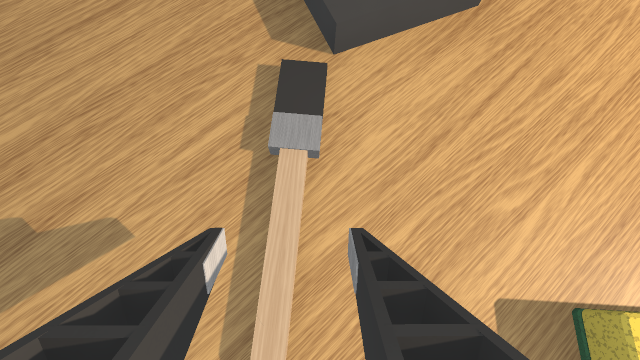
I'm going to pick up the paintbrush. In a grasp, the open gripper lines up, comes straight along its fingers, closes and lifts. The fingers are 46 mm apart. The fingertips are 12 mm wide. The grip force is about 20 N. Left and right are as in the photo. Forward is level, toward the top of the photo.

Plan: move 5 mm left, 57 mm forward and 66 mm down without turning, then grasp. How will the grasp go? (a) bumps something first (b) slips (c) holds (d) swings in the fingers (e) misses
c

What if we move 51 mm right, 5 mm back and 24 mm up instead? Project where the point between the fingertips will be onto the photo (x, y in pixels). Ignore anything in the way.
(450, 248)

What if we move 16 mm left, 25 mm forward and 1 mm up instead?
(249, 177)

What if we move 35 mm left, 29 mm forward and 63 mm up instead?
(100, 62)
